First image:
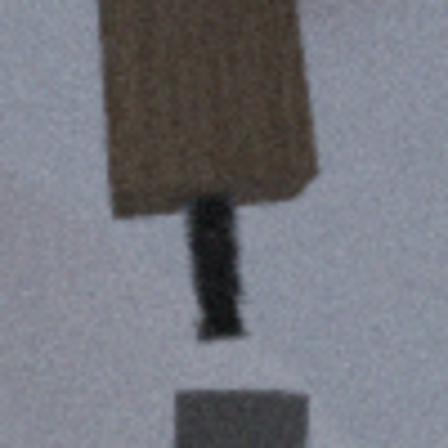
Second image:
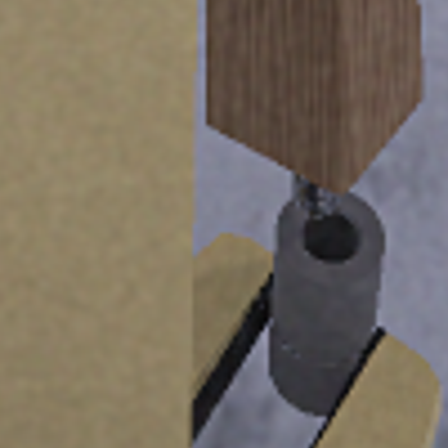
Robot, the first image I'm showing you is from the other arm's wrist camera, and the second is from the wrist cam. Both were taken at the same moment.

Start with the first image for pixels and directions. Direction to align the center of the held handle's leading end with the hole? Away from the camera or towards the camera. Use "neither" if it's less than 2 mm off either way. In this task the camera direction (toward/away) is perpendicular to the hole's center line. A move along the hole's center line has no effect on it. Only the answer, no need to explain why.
neither
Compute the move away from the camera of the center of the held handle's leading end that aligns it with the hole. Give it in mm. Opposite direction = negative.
1
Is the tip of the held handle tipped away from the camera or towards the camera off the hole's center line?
Towards
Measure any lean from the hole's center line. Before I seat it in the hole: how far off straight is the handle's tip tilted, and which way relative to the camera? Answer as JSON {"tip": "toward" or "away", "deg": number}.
{"tip": "toward", "deg": 3}
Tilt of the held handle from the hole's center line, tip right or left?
Right
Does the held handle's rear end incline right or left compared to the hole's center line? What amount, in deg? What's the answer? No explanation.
7° left
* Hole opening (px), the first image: (241, 393)
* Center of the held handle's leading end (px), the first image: (222, 340)
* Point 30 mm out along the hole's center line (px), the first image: (248, 94)
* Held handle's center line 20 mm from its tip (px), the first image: (203, 142)
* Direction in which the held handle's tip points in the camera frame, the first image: [0.10, 0.99, 0.09]
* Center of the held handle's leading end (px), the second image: (316, 198)
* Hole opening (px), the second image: (330, 234)
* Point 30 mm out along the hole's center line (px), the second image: (346, 63)
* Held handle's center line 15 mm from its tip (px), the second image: (315, 104)
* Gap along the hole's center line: 5 mm
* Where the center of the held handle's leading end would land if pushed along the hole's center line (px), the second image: (314, 227)
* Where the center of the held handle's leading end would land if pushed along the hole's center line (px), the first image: (221, 393)
